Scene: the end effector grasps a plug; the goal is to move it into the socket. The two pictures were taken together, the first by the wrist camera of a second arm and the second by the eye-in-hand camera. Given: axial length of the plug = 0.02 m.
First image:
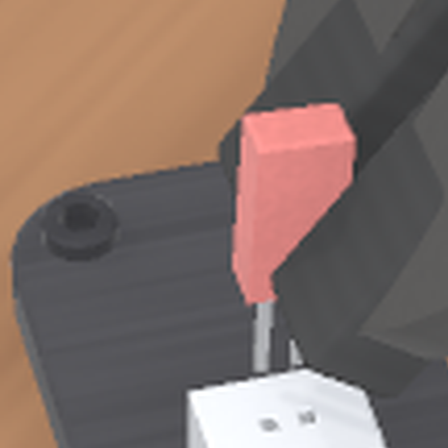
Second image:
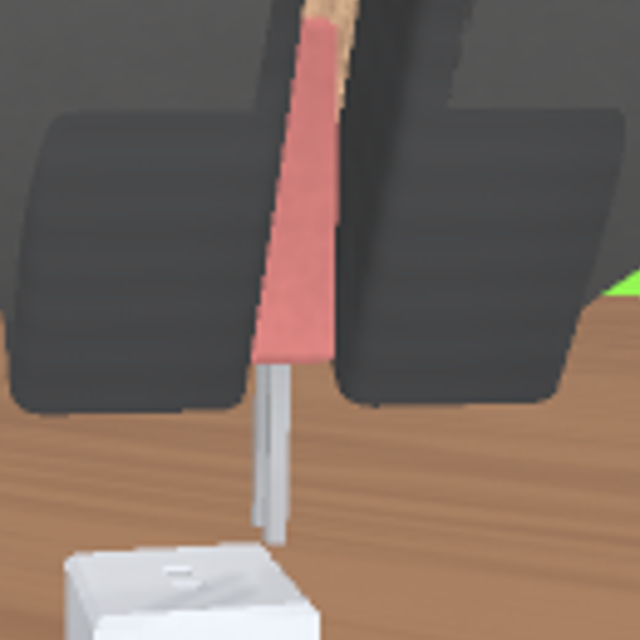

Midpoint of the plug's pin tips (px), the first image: [278, 364]
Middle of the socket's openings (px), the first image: [288, 419]
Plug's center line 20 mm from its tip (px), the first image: [299, 130]
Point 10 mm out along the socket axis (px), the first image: [293, 313]
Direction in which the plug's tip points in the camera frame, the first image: [-0.09, 0.66, 0.75]
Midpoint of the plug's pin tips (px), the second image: [268, 532]
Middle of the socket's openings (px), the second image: [185, 577]
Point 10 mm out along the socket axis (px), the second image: [179, 329]
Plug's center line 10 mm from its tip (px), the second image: [273, 285]
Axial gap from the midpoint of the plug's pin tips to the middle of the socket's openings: 2 mm
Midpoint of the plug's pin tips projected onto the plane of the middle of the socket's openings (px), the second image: [269, 573]
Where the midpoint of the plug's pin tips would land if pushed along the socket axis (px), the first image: [277, 381]
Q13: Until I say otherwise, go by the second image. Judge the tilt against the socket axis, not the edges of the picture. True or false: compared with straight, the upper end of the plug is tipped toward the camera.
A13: True
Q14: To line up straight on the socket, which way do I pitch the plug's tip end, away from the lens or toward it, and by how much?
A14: Toward the lens, 2°
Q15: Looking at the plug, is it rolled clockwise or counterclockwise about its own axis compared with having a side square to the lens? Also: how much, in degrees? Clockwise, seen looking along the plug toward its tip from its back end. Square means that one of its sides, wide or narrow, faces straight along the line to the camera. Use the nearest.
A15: Hard to tell from this view: probably between 3° clockwise and 26° counterclockwise. I'd look again from closer, or from another side.
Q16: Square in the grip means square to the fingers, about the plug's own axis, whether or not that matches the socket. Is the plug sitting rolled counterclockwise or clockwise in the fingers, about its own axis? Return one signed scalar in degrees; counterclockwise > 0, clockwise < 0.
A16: 0
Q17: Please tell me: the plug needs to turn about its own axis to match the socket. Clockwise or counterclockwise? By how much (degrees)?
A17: 0°
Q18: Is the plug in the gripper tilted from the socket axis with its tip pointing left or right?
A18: Left
